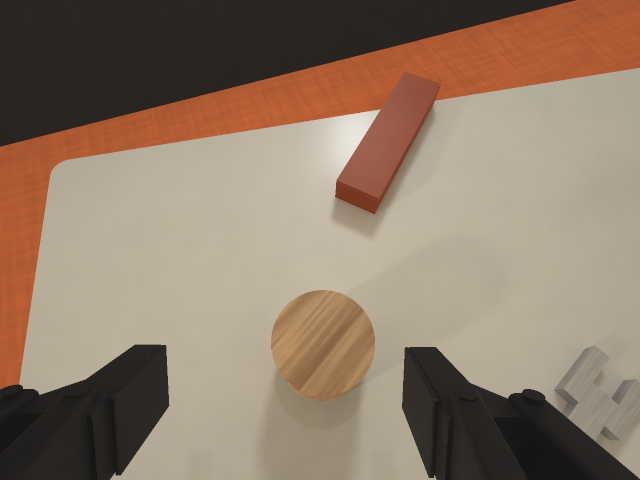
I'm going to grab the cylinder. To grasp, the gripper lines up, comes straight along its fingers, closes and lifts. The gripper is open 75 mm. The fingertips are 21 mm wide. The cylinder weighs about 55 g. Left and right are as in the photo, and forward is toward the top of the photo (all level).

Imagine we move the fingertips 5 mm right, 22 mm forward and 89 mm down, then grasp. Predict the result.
It's held firmly, and lifts cleanly.

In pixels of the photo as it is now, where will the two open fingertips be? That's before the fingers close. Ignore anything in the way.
(243, 352) and (374, 353)

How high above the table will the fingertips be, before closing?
12 mm
